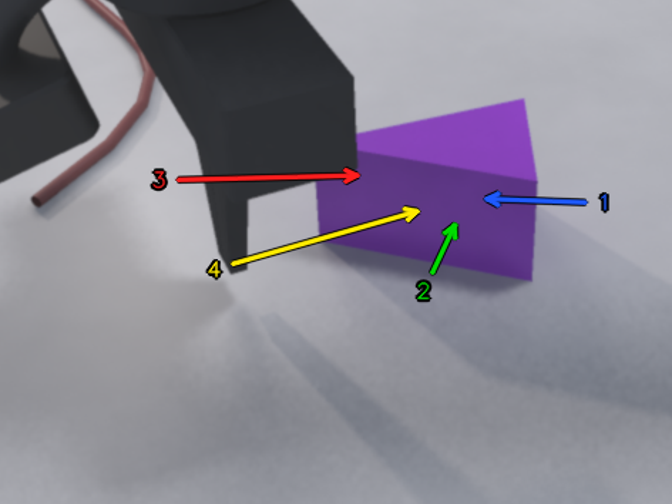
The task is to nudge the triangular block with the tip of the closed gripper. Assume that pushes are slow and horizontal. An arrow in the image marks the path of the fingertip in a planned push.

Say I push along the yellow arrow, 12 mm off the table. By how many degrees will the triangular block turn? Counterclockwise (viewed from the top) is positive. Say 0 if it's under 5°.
-22
